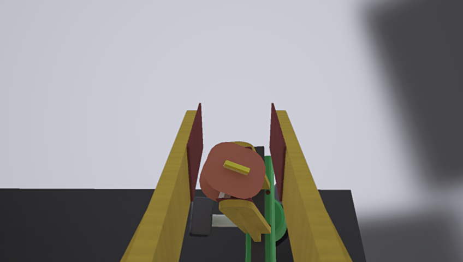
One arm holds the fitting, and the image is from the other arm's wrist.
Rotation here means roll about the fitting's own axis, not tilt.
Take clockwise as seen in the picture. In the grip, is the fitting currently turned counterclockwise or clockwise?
clockwise

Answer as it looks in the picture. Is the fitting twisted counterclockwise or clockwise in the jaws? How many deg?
clockwise, 13.9°
